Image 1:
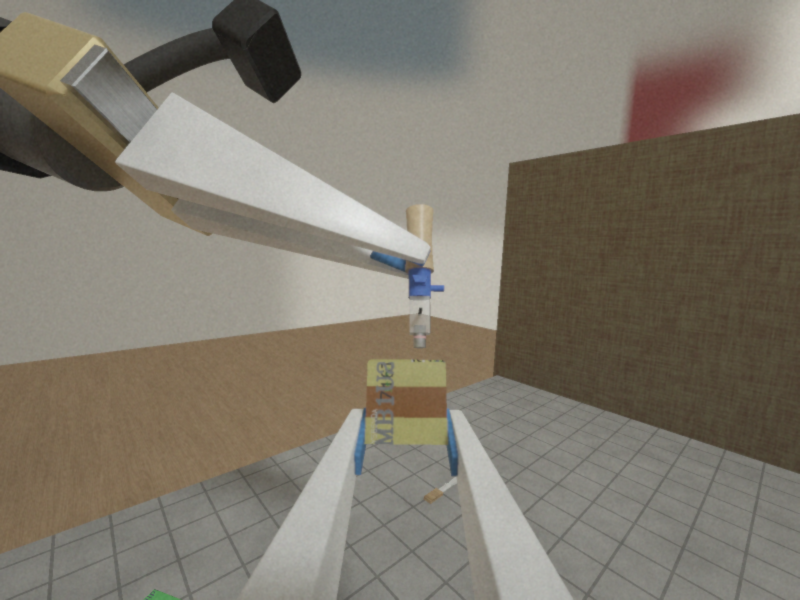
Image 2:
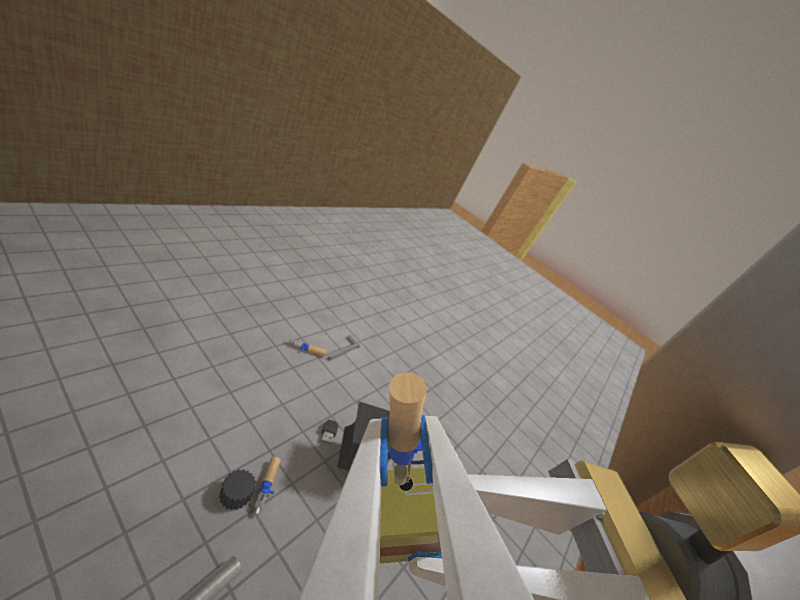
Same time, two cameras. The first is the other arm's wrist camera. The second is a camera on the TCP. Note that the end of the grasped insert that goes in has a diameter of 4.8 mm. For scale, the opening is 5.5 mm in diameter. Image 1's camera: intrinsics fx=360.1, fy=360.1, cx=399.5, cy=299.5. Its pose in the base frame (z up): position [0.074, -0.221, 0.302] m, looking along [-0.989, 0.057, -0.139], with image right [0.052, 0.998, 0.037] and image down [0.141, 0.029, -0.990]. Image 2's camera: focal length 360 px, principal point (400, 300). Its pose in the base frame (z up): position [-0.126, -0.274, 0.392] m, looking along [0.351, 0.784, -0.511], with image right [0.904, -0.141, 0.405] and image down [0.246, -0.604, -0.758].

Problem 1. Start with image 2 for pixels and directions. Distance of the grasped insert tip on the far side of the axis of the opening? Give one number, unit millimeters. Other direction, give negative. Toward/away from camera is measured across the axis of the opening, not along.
-1.4
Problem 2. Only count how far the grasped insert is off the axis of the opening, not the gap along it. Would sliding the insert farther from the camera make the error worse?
No
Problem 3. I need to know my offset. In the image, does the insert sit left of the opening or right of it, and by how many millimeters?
Left of it, 2.2 mm
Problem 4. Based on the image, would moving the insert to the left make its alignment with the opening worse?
Yes
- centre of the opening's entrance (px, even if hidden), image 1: (423, 364)
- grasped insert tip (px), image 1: (419, 347)
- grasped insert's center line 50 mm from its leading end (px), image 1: (419, 225)
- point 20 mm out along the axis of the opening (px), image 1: (423, 312)
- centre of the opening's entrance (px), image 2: (405, 483)
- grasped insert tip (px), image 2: (400, 479)
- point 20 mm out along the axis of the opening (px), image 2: (404, 458)
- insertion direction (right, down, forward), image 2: [0.04, 0.79, 0.61]
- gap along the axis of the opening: 6.8 mm
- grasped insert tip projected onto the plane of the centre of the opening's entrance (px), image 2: (400, 487)
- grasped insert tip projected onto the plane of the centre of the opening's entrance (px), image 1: (419, 365)
